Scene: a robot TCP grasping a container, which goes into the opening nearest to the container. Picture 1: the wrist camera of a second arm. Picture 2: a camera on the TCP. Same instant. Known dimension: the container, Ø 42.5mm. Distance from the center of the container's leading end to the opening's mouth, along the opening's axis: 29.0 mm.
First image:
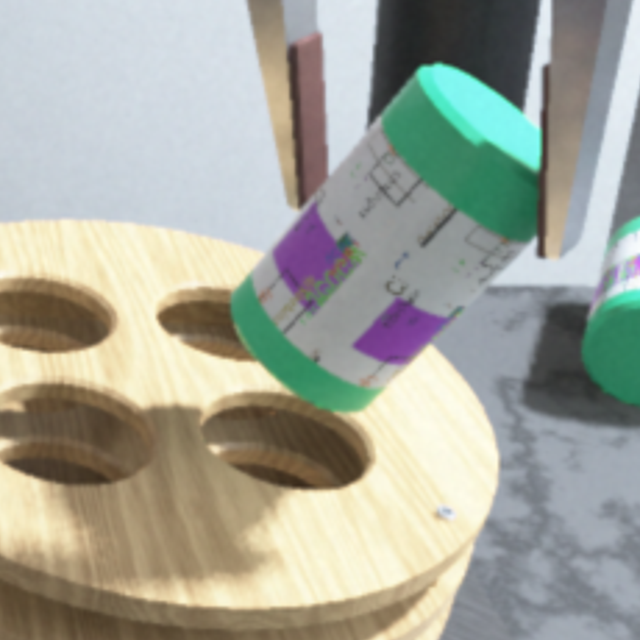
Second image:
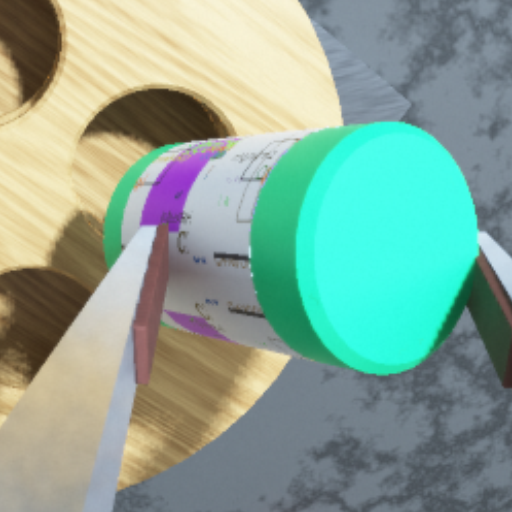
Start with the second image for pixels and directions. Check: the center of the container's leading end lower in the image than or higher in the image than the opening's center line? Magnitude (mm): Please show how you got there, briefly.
Leading end at (182, 235), opening at (156, 174)
Gap along the axis ≈ 29.0 mm
Pushed straight in, it lands at (163, 206)
Its miss has a component of 32.7 px down in the image
Scale that way ≈ 3.75 px/mm
Offset = 32.7 / 3.75 = 8.7 mm
Final answer: 8.7 mm lower
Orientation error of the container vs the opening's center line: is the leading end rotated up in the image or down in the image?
down
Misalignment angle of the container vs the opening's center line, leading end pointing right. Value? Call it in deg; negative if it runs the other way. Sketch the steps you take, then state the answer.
Leading end at (182, 235)
50 mm back along its center line: (319, 244)
If it were straight, that would be at (231, 309)
The difference has a component of 94.9 px right
At about 5.31 px/mm, that's 94.9 / 5.31 = 17.9 mm
Its rear end leans asin(17.9 / 50) = 21° that way, so its leading end points left
Final answer: -21
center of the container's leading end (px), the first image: (297, 351)
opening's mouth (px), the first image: (285, 434)
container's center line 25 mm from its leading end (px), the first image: (363, 278)
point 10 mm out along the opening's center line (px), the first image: (294, 402)
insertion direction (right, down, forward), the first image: [-0.15, 0.86, 0.48]
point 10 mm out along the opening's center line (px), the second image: (162, 182)
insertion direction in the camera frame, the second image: [-0.23, -0.28, 0.93]
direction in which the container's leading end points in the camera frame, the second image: [-0.56, -0.05, 0.83]
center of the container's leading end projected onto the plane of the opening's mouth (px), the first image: (271, 448)
